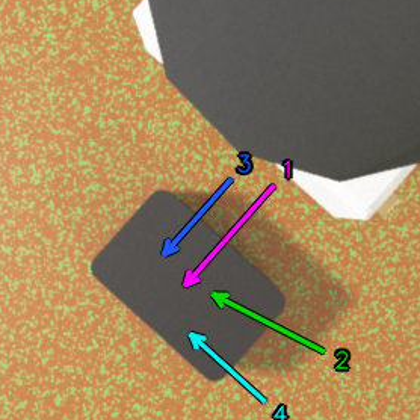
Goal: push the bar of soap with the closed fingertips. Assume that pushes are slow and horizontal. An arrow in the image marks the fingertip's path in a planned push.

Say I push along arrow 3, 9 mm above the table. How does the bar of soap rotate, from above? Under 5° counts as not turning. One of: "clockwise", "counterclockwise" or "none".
counterclockwise
